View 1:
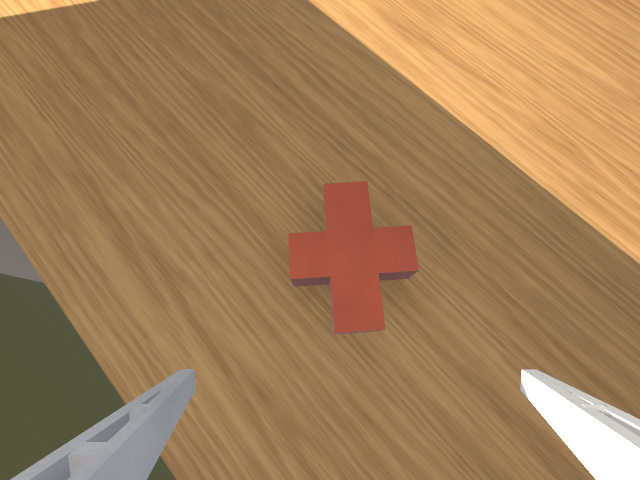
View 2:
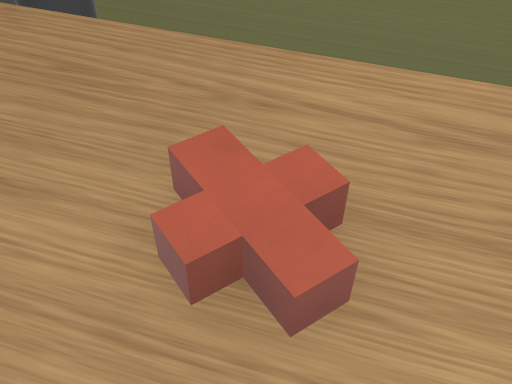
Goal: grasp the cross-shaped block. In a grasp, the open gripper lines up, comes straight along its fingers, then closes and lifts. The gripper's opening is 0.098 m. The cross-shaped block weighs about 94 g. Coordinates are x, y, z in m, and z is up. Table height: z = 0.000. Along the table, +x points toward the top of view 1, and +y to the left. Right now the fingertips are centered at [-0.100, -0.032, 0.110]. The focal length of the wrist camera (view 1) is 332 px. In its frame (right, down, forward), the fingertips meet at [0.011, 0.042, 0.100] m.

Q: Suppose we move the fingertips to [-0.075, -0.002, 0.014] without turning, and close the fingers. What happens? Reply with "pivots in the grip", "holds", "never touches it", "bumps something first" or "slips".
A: bumps something first

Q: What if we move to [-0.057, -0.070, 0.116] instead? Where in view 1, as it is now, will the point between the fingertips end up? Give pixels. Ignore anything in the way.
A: [471, 239]

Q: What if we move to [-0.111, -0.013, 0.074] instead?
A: [300, 400]

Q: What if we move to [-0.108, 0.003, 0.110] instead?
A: [239, 407]

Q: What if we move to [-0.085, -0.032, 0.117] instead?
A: [357, 327]

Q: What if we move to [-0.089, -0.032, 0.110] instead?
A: [356, 342]

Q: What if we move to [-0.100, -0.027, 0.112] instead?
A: [340, 380]

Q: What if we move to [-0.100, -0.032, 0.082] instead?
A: [349, 372]
